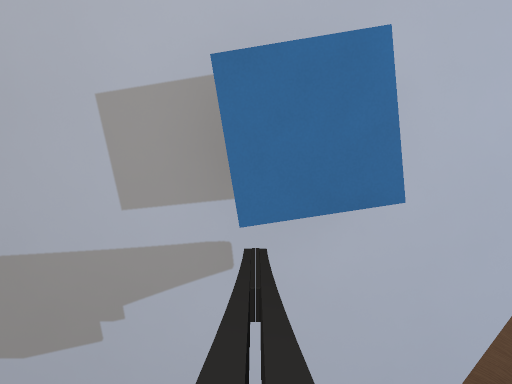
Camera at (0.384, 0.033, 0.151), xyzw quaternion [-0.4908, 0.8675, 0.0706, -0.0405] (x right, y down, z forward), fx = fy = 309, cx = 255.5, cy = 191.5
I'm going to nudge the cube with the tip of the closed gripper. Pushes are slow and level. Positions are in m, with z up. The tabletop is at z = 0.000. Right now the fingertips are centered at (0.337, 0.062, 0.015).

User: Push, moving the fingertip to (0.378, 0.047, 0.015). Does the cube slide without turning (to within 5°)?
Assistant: No.

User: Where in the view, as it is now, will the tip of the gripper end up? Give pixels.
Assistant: (236, 170)

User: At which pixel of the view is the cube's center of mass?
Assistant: (299, 133)

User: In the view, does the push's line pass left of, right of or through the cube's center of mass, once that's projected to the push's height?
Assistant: Left of it

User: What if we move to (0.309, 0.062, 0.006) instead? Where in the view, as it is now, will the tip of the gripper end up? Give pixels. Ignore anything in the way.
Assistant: (283, 300)

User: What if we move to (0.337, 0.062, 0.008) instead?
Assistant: (255, 256)
